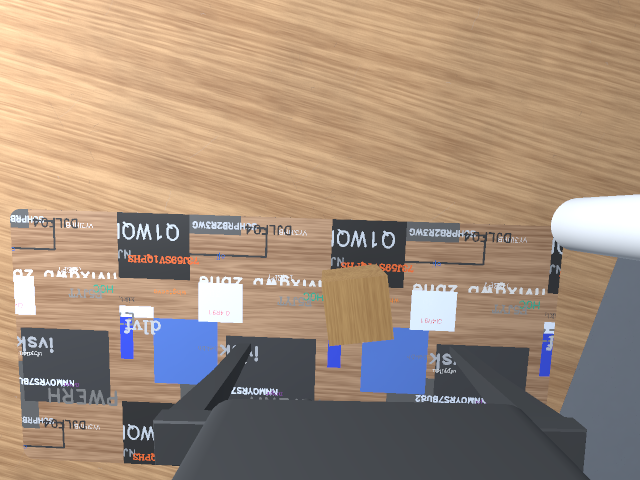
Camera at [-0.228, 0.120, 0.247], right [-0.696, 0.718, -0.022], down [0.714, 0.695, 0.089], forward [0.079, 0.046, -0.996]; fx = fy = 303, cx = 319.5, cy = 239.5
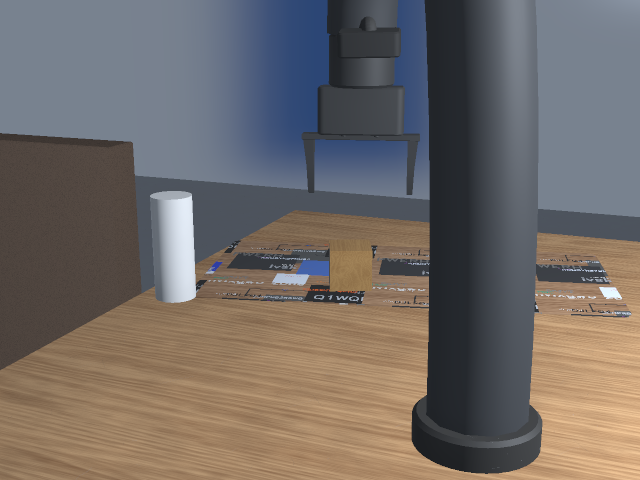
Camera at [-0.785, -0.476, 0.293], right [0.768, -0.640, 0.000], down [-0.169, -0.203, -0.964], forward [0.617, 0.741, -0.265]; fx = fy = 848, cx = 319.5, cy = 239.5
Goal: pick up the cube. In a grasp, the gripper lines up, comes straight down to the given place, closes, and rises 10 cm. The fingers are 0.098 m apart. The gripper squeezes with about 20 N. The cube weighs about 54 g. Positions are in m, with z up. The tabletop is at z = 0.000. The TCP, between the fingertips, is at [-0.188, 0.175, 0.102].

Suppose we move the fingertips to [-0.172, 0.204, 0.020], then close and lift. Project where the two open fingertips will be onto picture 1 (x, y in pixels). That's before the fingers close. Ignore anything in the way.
[291, 339] and [417, 340]

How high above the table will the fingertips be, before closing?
0.020 m

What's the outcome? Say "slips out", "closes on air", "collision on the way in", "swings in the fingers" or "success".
closes on air

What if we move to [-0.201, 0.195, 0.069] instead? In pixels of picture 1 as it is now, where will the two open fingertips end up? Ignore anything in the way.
[302, 330] and [465, 332]

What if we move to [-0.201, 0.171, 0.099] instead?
[264, 320] and [460, 323]

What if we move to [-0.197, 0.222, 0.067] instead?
[330, 363] and [490, 366]

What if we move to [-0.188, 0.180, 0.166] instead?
[210, 455] and [552, 463]

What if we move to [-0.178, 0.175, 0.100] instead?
[239, 358] and [433, 361]

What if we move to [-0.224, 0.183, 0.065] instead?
[315, 287] and [477, 289]

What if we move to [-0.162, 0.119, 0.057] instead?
[177, 284] and [330, 285]

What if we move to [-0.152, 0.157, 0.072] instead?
[201, 345] and [364, 348]
